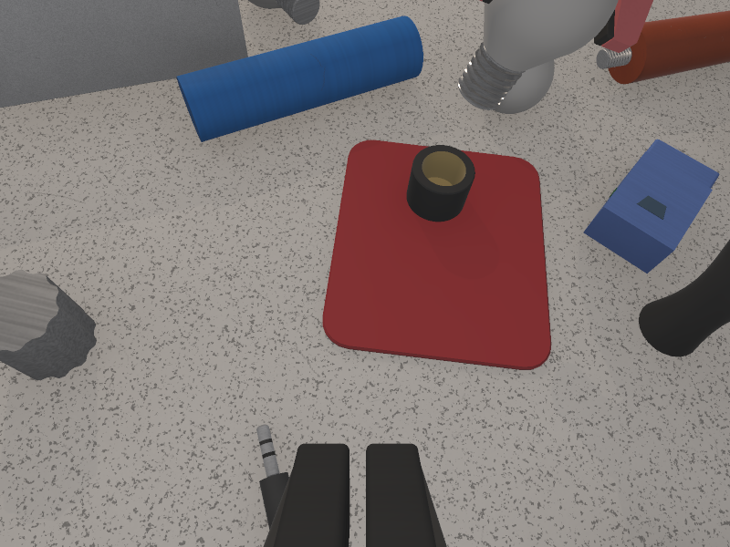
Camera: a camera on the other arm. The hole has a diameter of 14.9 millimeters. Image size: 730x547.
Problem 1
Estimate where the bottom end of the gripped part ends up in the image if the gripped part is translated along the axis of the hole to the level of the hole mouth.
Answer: (455, 162)
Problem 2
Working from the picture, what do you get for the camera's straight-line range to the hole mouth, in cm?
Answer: 17.4 cm
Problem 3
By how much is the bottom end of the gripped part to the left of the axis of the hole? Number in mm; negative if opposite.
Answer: -3.1
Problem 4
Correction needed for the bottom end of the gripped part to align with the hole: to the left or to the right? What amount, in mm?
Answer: 3.1 mm left
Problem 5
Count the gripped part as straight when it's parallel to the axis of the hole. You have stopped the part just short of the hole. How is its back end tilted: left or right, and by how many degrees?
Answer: Right, 16°
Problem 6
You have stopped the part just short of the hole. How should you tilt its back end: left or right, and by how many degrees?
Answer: Left, 16°
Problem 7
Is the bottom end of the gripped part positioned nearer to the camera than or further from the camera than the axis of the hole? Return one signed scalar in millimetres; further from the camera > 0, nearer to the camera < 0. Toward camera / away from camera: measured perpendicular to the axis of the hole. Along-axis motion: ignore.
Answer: +3.9
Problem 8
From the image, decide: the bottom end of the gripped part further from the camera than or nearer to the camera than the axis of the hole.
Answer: further
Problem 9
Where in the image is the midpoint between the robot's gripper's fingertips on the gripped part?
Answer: (549, 21)
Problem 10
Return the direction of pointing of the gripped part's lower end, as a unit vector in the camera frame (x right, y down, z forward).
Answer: [-0.36, 0.48, 0.80]
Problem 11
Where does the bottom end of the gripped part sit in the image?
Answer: (477, 93)
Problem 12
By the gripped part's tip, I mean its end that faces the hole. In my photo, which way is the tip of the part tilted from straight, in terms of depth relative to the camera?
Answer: Toward the camera
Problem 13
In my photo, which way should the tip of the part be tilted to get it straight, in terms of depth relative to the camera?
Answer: Away from the camera
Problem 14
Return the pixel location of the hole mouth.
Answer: (444, 168)
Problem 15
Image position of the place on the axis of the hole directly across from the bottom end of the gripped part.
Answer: (464, 99)
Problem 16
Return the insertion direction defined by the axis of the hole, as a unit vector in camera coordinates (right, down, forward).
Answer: [-0.05, 0.47, 0.88]
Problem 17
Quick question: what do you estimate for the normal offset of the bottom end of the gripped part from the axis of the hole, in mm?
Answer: 5.0
